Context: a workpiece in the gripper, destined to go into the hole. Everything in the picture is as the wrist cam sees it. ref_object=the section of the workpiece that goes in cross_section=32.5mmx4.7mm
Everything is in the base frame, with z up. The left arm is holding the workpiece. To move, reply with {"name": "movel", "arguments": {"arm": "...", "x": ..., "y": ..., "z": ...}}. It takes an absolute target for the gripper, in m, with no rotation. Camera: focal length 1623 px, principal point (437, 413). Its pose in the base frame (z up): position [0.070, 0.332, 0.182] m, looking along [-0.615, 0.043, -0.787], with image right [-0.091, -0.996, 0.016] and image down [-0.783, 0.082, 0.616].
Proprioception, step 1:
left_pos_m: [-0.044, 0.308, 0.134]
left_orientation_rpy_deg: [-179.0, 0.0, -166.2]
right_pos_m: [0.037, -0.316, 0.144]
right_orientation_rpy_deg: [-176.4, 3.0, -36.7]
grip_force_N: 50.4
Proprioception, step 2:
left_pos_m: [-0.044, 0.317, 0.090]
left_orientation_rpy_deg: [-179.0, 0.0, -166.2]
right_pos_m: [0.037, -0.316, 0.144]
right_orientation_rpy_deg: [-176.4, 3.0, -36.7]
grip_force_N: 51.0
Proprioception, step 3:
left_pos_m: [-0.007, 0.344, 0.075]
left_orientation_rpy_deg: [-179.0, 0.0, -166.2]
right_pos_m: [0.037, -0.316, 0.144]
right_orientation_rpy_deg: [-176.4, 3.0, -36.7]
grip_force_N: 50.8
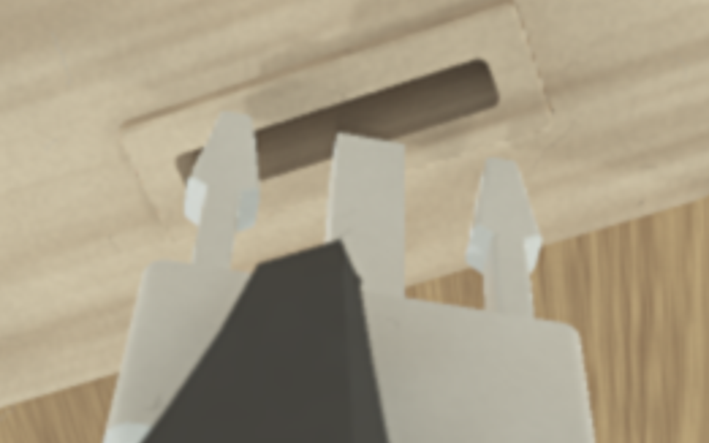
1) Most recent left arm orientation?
[-179.0, 0.0, -166.2]
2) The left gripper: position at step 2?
[-0.044, 0.317, 0.090]
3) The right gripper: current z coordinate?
0.144
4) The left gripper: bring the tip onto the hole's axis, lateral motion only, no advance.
{"name": "movel", "arguments": {"arm": "left", "x": -0.007, "y": 0.347, "z": 0.075}}
